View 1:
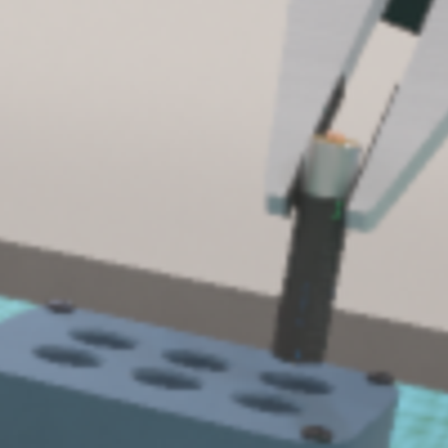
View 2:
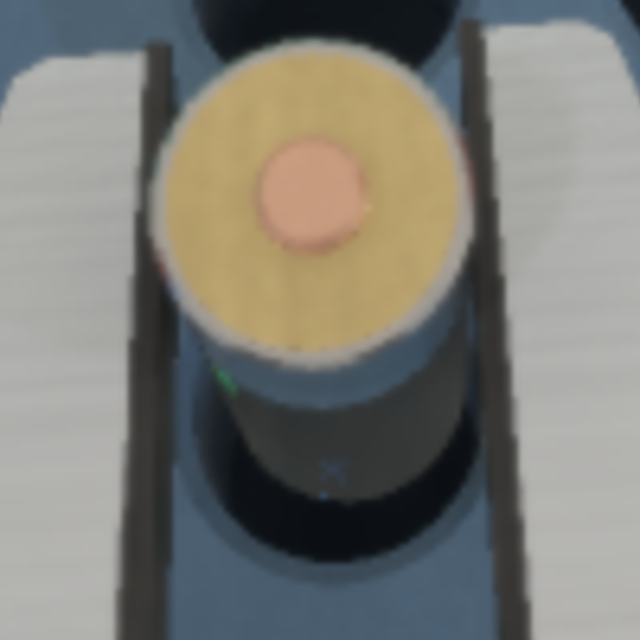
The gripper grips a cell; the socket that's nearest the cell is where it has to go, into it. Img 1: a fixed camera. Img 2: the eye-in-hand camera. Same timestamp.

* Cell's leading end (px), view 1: (296, 359)
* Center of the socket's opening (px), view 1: (296, 382)
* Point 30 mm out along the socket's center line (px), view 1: (322, 235)
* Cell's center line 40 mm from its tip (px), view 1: (331, 160)
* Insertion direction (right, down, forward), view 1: [-0.13, 0.96, 0.25]
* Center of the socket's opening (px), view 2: (338, 404)
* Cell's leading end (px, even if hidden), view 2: (349, 376)
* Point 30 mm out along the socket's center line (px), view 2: (311, 307)
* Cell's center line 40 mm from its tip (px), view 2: (316, 220)
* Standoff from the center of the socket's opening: 4.8 mm
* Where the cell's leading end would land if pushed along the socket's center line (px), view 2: (352, 390)
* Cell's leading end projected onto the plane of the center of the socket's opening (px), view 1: (292, 382)
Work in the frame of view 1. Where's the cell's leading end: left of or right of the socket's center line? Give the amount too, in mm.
Left, 0.8 mm
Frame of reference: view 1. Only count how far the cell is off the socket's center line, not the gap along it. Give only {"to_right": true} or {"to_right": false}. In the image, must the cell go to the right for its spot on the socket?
{"to_right": true}
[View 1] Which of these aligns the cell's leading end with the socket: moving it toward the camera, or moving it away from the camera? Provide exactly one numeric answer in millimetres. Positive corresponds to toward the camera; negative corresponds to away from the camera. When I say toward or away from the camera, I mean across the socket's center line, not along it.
-0.4
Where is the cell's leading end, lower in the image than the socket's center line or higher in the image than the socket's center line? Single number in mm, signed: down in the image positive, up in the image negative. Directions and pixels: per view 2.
-0.6
